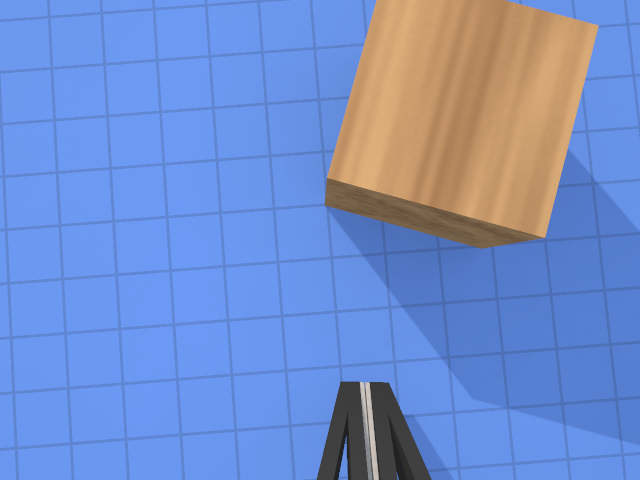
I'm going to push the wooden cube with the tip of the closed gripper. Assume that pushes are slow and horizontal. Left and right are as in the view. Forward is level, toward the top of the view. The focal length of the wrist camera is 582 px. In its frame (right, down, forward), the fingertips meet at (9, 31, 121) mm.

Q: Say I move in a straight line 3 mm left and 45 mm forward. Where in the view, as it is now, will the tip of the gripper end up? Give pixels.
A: (350, 176)

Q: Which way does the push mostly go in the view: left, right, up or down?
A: up

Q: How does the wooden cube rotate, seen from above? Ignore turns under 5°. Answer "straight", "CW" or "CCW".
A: CW

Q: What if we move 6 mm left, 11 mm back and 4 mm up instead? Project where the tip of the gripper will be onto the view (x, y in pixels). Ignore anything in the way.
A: (338, 452)
